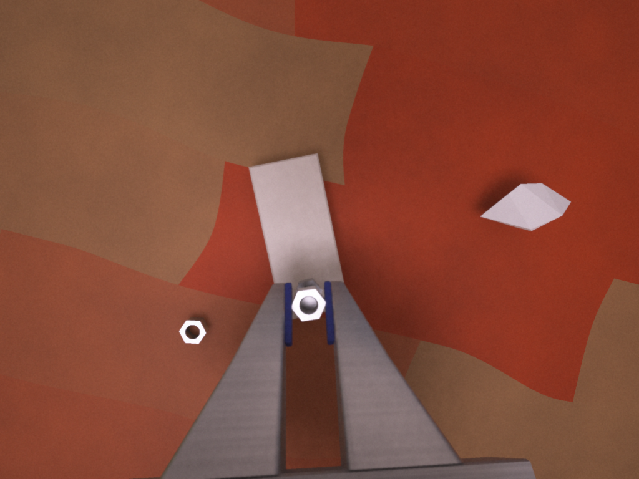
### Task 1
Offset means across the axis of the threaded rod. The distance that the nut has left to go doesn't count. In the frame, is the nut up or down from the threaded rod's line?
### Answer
It's up from the line in the frame.
